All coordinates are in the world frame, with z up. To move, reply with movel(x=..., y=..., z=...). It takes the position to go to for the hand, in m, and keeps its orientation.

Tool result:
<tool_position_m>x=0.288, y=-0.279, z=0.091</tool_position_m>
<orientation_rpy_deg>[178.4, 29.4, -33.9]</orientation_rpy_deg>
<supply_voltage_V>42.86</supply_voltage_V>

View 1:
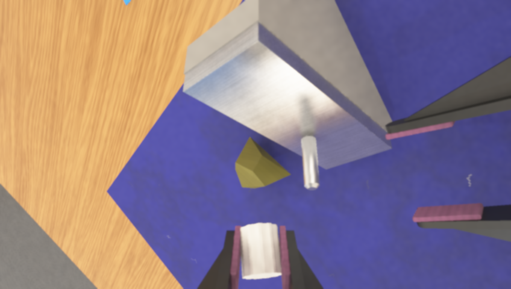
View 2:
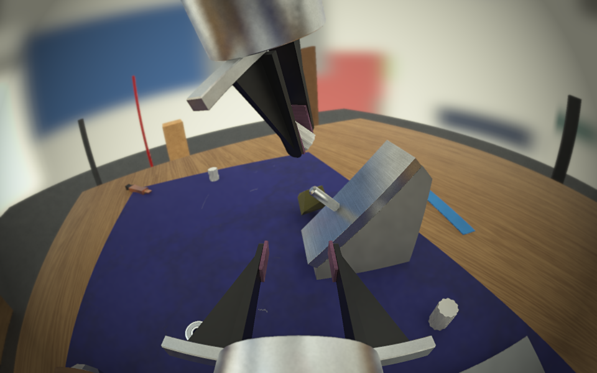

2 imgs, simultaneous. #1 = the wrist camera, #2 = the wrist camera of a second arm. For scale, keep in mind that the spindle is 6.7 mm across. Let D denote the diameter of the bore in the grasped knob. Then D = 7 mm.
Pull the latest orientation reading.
[178.4, 29.4, -33.9]

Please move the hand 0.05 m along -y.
movel(x=0.288, y=-0.329, z=0.091)
